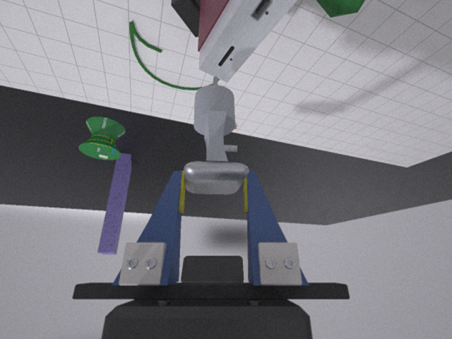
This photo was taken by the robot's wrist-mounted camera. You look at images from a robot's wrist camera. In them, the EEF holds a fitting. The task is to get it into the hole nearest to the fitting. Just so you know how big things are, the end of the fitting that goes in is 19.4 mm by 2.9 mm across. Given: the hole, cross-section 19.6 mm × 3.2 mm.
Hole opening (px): (226, 56)
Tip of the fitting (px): (214, 86)
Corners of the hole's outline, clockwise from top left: (231, 45), (235, 47), (221, 66), (217, 64)
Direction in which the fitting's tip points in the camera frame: [-0.02, -0.93, 0.37]
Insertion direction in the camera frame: [-0.01, -0.92, 0.39]
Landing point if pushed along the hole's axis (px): (215, 55)
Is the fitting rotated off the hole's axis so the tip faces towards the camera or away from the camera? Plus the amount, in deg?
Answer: Towards, 1.1°
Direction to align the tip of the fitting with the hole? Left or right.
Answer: Right
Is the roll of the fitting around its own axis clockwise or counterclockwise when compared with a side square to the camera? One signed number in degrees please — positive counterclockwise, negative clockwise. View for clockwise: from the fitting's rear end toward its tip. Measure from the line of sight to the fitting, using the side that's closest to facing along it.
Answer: -5.1
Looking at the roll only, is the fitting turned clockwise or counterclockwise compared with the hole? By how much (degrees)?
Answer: Counterclockwise, 24.5°
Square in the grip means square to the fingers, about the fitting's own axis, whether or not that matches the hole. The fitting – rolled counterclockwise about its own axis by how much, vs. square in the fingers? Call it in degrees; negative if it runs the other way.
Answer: -7.8
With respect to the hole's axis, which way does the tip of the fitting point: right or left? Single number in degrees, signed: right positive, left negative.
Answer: -0.8
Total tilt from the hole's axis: 1.3°
